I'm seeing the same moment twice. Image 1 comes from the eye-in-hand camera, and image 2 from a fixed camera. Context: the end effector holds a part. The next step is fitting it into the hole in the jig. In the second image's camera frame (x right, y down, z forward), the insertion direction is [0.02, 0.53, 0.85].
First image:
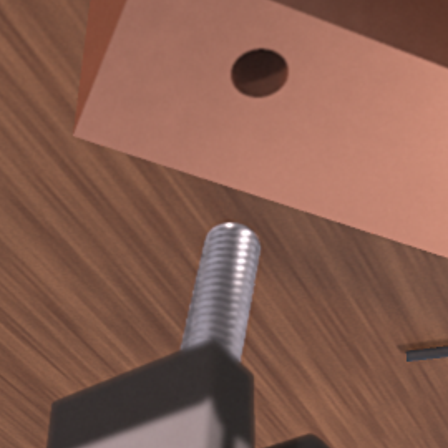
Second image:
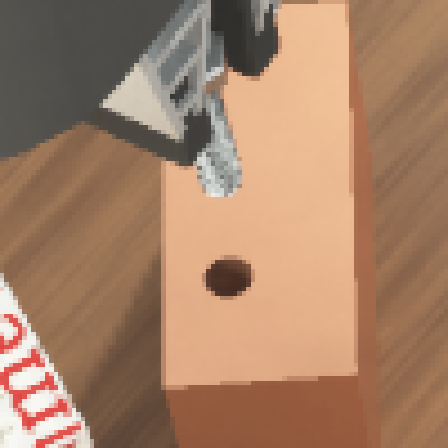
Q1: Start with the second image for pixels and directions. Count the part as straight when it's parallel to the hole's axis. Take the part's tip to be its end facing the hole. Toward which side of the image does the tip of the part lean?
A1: Right
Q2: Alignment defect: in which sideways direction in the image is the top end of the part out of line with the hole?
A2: Left
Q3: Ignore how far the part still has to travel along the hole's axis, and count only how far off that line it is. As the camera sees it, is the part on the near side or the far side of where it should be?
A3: the near side
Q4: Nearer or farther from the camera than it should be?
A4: nearer
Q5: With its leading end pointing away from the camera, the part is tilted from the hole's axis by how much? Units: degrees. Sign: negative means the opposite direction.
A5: 8.7
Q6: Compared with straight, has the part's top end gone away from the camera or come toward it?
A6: Toward
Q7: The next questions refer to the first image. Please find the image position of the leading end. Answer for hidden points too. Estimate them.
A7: (233, 242)
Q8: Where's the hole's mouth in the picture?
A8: (259, 73)
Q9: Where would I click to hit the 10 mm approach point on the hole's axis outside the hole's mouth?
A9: (260, 131)
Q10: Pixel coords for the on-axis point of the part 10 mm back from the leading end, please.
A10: (219, 311)
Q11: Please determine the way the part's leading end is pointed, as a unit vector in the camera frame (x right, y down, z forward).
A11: [0.19, -0.80, 0.56]
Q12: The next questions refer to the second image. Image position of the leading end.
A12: (221, 179)
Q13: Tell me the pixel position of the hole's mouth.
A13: (228, 277)
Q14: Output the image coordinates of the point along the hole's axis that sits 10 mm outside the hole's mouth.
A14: (220, 235)
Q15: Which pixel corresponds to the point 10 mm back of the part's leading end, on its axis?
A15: (211, 144)
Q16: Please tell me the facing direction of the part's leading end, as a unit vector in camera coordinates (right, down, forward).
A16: [0.02, 0.39, 0.92]
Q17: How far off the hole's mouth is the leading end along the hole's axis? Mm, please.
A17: 26 mm
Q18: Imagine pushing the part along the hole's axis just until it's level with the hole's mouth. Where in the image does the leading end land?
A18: (243, 290)
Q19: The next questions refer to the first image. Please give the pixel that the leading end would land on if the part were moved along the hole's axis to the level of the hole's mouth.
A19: (233, 80)
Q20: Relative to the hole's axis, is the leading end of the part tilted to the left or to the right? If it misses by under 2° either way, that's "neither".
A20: Right
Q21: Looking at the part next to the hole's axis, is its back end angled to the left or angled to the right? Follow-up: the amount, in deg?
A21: 7.7° left
